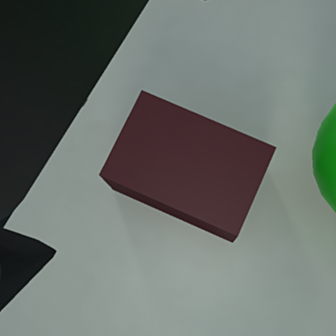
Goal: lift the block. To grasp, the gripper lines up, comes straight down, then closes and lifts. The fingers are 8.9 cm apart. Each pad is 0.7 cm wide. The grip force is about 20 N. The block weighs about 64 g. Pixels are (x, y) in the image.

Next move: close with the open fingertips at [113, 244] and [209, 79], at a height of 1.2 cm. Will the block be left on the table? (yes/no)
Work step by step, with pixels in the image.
Way in: clear.
The fingers overlap it by 1.7 cm from their tips.
Width at the pads: 4.1 cm
Once gripped, the pads press on it head-on.
Weight: about 64 g
Center of mass: [189, 170], 1.3 cm horizontally from the middle of where it's gripped
The pads can hold that.
Answer: no
